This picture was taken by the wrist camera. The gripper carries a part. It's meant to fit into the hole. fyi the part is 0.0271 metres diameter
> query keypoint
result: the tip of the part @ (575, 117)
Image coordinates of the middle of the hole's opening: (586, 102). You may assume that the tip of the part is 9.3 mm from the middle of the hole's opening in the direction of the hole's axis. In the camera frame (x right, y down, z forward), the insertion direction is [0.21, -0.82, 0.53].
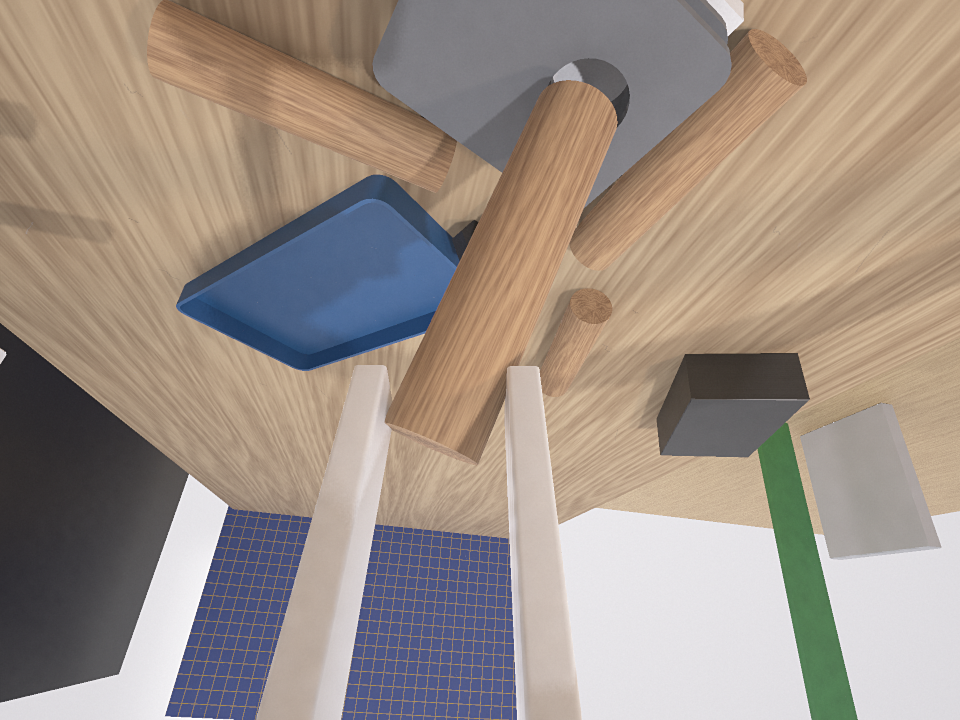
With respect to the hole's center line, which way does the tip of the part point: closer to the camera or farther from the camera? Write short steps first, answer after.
Tip at (575, 117)
50 mm back along its center line: (519, 244)
If it were straight, that would be at (556, 221)
The difference has a component of 34.3 px farther from the camera
At about 2.72 px/mm, that's 34.3 / 2.72 = 12.6 mm
Its rear end leans asin(12.6 / 50) = 15° that way, so its tip points closer to the camera
Answer: closer
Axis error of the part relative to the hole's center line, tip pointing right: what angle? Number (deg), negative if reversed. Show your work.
Tip at (575, 117)
50 mm back along its center line: (519, 244)
If it were straight, that would be at (556, 221)
The difference has a component of 34.8 px left
At about 3.56 px/mm, that's 34.8 / 3.56 = 9.8 mm
Its rear end leans asin(9.8 / 50) = 11° that way, so its tip points right
Answer: 11
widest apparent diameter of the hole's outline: 87 px
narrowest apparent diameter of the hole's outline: 81 px
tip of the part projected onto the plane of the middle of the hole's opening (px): (578, 101)
